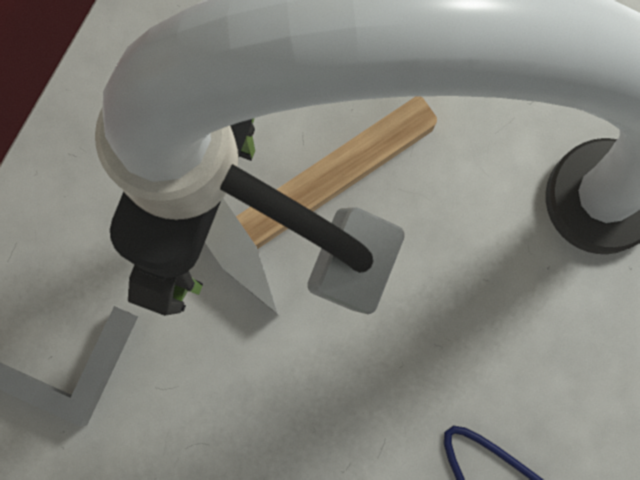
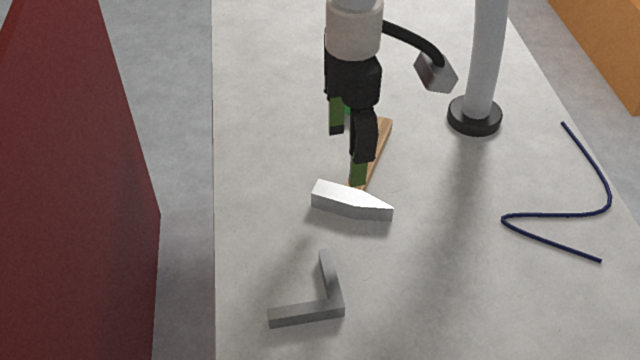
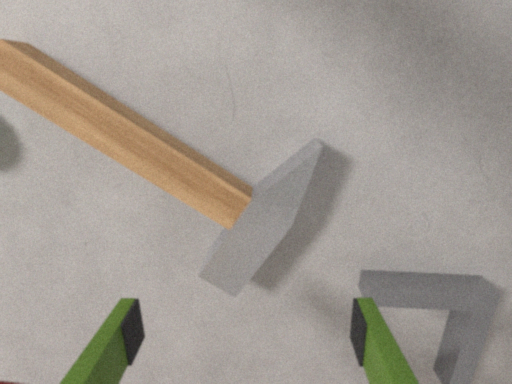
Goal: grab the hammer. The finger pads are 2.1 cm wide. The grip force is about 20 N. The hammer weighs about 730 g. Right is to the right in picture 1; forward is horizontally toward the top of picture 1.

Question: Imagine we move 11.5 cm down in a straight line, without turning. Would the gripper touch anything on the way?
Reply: Yes.
